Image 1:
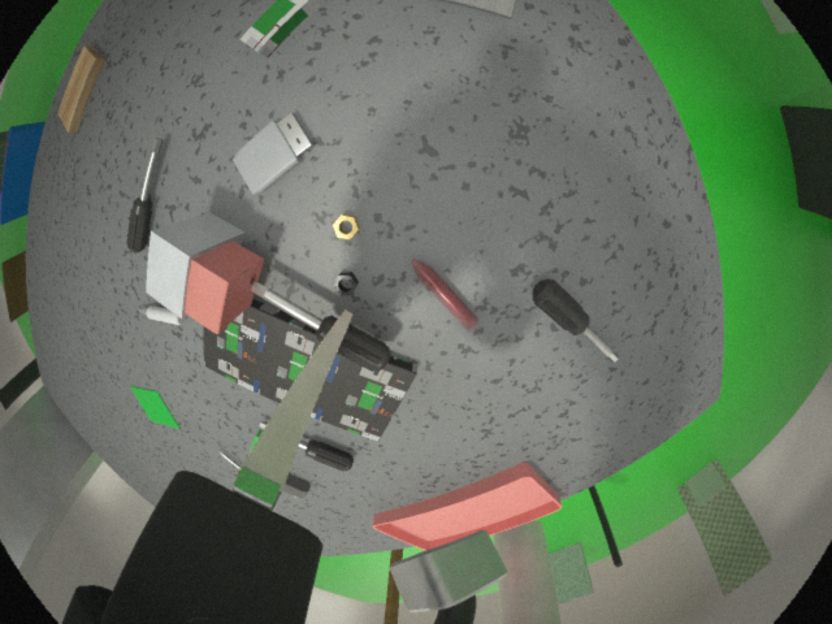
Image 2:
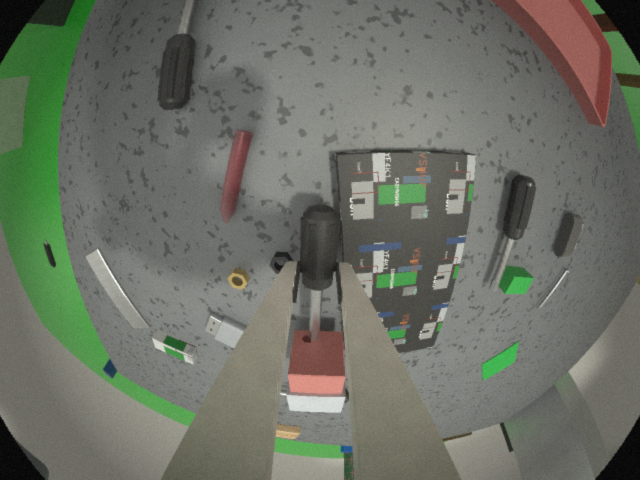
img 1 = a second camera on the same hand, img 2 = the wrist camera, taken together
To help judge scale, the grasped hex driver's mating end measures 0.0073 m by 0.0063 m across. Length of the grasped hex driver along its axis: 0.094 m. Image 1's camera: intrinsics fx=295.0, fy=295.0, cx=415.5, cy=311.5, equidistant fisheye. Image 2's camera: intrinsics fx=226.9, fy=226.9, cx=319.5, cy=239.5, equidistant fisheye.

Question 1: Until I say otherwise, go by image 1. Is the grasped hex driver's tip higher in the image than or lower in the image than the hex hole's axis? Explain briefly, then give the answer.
Tip at (253, 285), hex hole at (253, 278)
Gap along the axis ≈ 1.4 mm
Pushed straight in, it lands at (251, 284)
Its miss has a component of 6.1 px down in the image
Scale that way ≈ 1.67 px/mm
Offset = 6.1 / 1.67 = 3.7 mm
So: lower

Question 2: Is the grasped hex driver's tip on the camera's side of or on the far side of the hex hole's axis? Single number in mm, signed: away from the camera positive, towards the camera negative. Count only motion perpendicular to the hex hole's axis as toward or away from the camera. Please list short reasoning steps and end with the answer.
Image 1: tip at (253, 285), hex hole at (253, 278)
Image 2: tip at (313, 337), hex hole at (307, 338)
Let g be the gap along the axis, d the offset away from image 1's camera, and s the offset downward in image 1
s ≈ 3.7 mm
In image 1 it looks 2.2 mm out along the axis: 0.94 g + 0.34 d = 2.2
In image 2 it looks 4.5 mm across the axis (right is positive): 0.62 d + 0.79 s = 4.5
Solving: g = 1.4 mm, d = 2.5 mm
So: 2.5

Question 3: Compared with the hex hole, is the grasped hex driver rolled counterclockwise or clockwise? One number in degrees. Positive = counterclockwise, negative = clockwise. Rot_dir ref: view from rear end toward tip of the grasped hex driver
1

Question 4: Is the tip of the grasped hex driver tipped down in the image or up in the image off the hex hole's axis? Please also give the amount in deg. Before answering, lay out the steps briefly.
Tip at (253, 285)
50 mm back along its center line: (322, 326)
If it were straight, that would be at (323, 325)
The difference has a component of 1.8 px down in the image
At about 1.69 px/mm, that's 1.8 / 1.69 = 1.1 mm
Its rear end leans asin(1.1 / 50) = 1° that way, so its tip points up in the image
So: up, 1°
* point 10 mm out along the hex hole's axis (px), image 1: (266, 286)
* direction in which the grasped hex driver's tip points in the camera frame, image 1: [-0.85, -0.49, -0.20]
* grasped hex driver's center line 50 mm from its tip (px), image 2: (317, 282)
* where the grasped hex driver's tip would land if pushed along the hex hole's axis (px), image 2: (313, 339)
